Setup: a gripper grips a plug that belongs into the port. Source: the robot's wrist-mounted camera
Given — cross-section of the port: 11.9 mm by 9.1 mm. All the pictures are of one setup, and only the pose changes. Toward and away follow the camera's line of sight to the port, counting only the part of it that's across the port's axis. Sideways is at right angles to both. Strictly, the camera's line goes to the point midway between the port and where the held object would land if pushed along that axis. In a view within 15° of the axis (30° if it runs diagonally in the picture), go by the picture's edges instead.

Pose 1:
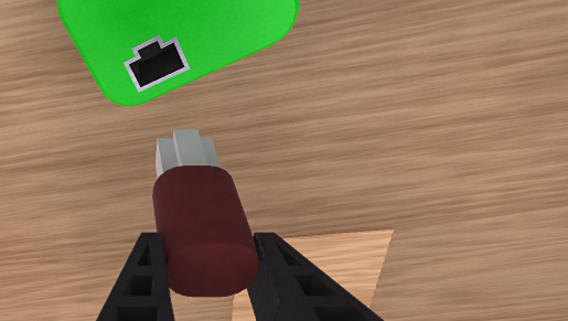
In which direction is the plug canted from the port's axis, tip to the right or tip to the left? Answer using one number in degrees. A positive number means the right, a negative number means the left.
-1

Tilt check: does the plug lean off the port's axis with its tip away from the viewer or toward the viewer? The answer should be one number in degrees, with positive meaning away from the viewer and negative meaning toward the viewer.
0

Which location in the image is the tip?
(182, 151)

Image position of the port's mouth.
(156, 65)

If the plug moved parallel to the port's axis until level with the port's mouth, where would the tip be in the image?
(172, 98)

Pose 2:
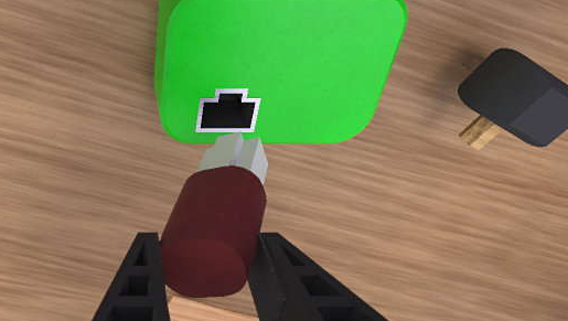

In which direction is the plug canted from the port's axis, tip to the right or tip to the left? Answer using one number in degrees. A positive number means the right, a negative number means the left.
19

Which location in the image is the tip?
(237, 155)

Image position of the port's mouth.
(227, 115)

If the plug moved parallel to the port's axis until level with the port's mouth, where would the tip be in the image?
(224, 123)

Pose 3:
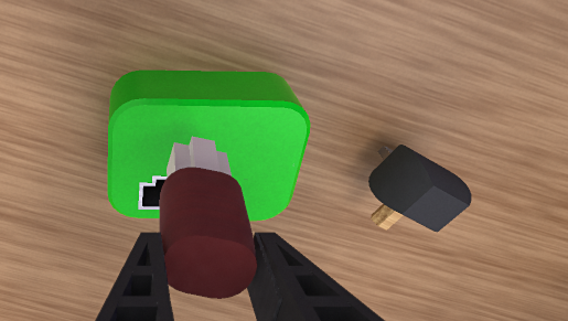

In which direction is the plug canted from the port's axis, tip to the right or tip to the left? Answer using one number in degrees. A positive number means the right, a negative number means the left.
3

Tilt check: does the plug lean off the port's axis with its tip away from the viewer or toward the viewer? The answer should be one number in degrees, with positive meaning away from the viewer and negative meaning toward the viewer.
3

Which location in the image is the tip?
(196, 160)

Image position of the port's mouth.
(164, 196)

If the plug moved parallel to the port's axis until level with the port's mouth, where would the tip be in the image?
(188, 123)

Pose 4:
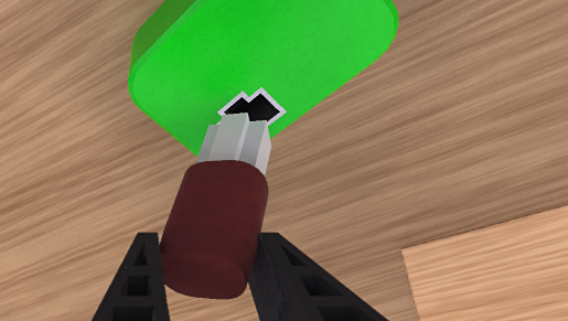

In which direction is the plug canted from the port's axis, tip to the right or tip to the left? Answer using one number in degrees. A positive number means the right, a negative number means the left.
17

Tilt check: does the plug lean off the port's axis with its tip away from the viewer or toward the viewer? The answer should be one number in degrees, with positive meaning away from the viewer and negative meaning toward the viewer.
-2

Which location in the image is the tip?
(240, 134)

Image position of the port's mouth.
(249, 119)

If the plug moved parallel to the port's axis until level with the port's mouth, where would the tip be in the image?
(233, 104)
